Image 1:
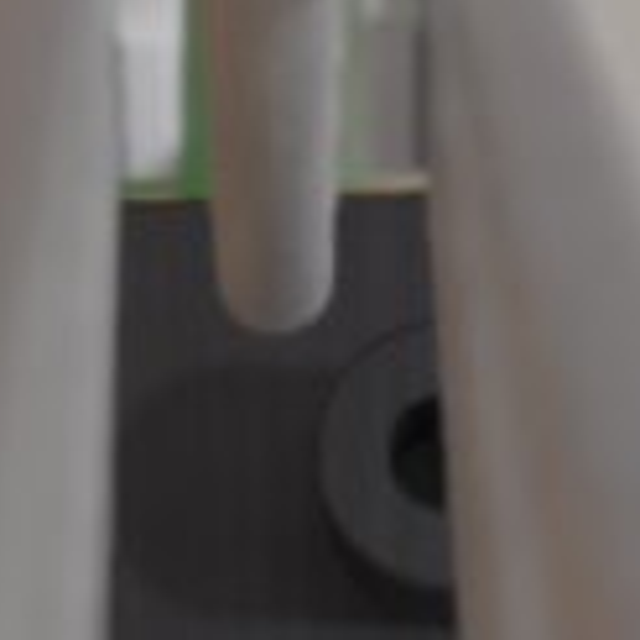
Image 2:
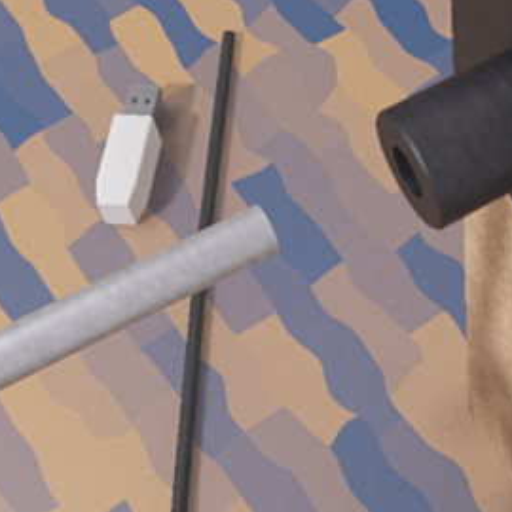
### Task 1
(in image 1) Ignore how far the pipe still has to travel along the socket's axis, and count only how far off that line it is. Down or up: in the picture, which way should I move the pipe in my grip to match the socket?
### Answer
down
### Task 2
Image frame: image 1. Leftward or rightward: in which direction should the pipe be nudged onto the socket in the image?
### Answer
Rightward
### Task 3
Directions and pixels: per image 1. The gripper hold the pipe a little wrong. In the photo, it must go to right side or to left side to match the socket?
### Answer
Right side
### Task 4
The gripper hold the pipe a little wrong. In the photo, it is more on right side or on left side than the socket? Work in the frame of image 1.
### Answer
Left side
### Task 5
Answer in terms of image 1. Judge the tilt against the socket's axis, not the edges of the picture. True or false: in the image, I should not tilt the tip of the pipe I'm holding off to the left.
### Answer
True
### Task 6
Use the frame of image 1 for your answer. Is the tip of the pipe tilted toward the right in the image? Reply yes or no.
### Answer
no
